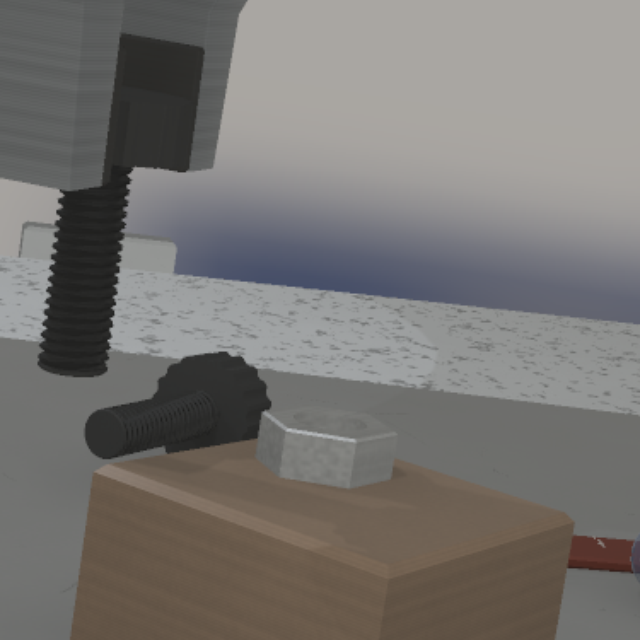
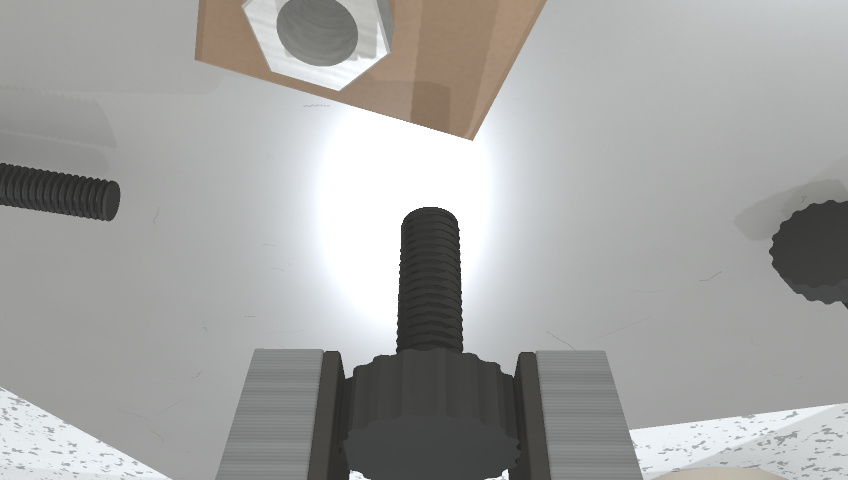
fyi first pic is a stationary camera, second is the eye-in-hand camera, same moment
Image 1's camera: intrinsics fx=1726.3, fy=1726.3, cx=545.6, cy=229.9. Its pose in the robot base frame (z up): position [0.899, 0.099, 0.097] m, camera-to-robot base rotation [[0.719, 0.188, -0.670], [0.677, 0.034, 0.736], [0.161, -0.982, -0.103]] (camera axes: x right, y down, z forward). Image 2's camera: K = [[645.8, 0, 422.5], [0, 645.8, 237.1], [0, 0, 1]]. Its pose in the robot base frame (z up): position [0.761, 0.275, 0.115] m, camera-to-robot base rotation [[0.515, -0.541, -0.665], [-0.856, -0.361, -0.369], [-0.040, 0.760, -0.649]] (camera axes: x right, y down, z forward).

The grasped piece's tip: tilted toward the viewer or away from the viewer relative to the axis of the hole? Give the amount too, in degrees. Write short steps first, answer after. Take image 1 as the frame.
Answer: If it were straight, the grasped piece would be seen about 77° from end-on
It's seen about 76° from end-on
Its back end leans 77 - 76 = 1° toward the viewer, so its tip points away from the viewer
Answer: Away, 1°

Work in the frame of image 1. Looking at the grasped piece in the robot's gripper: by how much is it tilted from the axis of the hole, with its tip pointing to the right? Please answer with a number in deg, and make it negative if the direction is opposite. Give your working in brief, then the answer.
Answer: Tip at (72, 368)
20 mm back along its center line: (89, 231)
If it were straight, that would be at (91, 230)
The difference has a component of 0.9 px to the left
At about 7.31 px/mm, that's 0.9 / 7.31 = 0.1 mm
Its back end leans asin(0.1 / 20) = 0° that way
Answer: 0

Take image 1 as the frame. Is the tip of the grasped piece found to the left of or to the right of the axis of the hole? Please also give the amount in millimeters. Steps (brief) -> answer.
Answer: Tip at (72, 368), hole at (330, 421)
Gap along the axis ≈ 3.5 mm
Pushed straight in, it lands at (69, 392)
Its miss has a component of 262.6 px to the left
Scale that way ≈ 7.02 px/mm
Offset = 262.6 / 7.02 = 37.4 mm
Answer: Left, 37.4 mm

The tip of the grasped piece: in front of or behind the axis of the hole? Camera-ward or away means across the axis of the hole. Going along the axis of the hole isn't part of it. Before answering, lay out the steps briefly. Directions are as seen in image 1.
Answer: Image 1: tip at (72, 368), hole at (330, 421)
Image 2: tip at (430, 224), hole at (317, 31)
Let g be the gap along the axis, d the offset away from image 1's camera, and s the offset to the right in image 1
s ≈ -37.4 mm
In image 1 it looks 2.3 mm out along the axis: 0.97 g + 0.23 d + 0.02 s = 2.3
In image 2 it looks 26.1 mm across the axis (right is positive): -0.75 d - 0.66 s = 26.1
Solving: g = 3.6 mm, d = -1.9 mm
Answer: In front

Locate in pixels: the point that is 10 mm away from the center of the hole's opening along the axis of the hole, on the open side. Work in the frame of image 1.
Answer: (340, 355)

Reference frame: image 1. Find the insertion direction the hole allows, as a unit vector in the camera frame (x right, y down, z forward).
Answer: [-0.16, 0.98, 0.10]

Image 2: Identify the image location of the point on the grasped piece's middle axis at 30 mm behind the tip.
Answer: (429, 385)

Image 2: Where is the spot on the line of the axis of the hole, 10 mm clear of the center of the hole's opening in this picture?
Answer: (305, 76)

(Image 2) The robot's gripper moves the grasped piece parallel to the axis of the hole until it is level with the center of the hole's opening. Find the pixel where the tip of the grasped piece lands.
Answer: (430, 209)
